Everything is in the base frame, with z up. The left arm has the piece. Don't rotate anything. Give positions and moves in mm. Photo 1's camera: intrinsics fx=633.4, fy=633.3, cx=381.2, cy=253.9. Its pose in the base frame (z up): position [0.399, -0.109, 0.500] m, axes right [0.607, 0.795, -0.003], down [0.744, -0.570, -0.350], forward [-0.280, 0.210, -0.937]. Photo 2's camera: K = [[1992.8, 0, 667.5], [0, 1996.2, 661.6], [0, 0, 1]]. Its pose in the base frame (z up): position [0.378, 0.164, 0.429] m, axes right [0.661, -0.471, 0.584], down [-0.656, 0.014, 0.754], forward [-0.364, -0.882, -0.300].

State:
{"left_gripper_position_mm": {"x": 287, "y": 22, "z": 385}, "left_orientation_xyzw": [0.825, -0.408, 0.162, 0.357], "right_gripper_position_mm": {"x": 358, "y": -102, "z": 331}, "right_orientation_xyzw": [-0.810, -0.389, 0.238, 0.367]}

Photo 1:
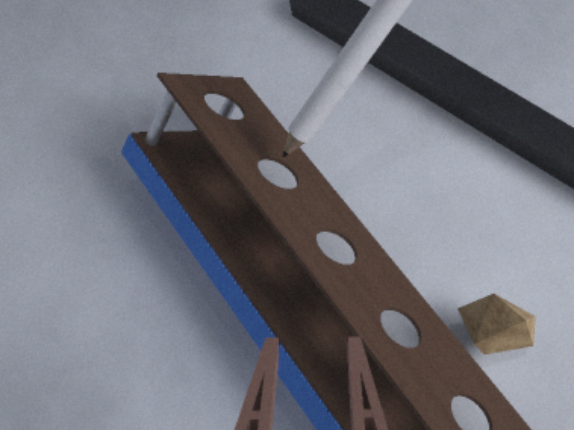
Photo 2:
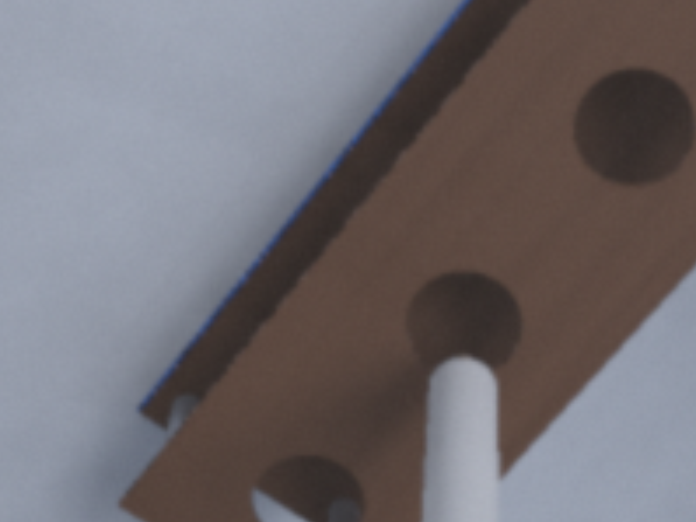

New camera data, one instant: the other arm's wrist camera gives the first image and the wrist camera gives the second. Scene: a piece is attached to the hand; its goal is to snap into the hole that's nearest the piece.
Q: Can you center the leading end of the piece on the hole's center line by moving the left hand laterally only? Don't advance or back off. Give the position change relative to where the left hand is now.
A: {"x": 1, "y": 1, "z": -1}
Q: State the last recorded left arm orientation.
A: [0.825, -0.408, 0.162, 0.357]
